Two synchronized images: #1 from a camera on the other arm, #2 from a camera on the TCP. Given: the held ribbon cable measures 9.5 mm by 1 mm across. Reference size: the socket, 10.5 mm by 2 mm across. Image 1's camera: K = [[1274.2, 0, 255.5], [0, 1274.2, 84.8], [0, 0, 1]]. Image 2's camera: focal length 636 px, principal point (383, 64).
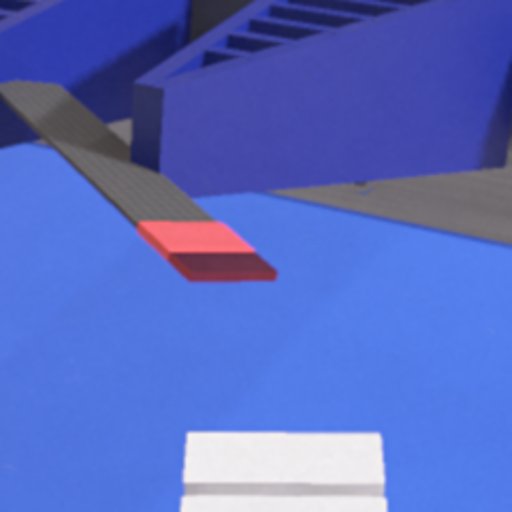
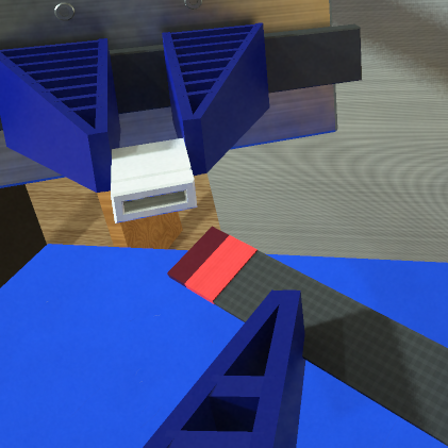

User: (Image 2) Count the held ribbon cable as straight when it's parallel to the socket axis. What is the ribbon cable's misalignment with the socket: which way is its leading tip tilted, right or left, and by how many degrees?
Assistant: Left, 33 degrees
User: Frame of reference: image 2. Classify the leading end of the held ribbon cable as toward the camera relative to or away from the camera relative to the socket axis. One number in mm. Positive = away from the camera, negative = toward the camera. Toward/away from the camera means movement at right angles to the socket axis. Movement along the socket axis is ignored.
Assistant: -0.3
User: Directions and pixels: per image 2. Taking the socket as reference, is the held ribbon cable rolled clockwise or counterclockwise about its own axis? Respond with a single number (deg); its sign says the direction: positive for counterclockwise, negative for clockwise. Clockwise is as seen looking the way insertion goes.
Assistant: +21
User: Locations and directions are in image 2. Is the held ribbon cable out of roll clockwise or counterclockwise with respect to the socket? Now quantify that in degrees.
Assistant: 21 degrees counterclockwise
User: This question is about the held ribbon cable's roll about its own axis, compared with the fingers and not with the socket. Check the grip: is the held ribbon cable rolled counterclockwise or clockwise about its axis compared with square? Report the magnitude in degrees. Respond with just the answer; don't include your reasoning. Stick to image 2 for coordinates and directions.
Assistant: 19 degrees counterclockwise
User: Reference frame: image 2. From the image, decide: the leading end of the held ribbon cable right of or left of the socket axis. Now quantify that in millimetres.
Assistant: 4.3 mm right
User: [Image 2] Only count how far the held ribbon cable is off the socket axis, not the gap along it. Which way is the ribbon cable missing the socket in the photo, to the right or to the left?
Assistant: It's missing it to the right.
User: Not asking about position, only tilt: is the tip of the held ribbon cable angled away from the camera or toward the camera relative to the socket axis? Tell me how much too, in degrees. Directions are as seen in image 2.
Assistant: 7 degrees toward
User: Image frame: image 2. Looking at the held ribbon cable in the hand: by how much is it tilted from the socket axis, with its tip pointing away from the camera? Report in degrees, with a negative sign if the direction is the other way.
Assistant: -7
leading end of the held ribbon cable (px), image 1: (235, 277)
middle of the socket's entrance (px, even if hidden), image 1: (283, 456)
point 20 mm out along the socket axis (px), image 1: (283, 284)
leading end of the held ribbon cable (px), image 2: (191, 251)
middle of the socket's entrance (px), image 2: (155, 201)
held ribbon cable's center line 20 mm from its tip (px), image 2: (287, 304)
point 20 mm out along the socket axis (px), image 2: (161, 258)
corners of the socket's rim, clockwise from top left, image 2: (123, 202), (185, 191), (186, 201), (124, 213)
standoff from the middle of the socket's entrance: 20.5 mm
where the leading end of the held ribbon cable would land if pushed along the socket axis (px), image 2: (180, 195)
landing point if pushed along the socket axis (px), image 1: (226, 452)
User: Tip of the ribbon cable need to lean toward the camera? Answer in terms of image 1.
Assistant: No
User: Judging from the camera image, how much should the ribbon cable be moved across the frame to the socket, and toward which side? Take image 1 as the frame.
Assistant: 4.3 mm toward the right
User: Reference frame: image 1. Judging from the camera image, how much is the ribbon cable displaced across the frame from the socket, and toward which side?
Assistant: 4.3 mm toward the left
